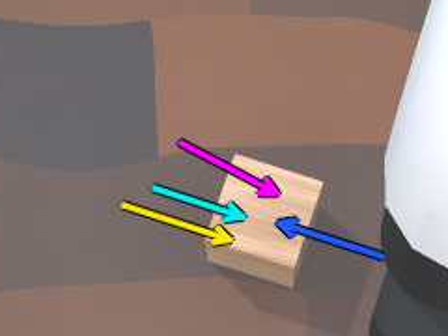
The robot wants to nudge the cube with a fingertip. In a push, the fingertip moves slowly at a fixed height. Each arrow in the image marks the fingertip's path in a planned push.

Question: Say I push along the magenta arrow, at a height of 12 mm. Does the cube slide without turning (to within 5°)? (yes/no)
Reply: no
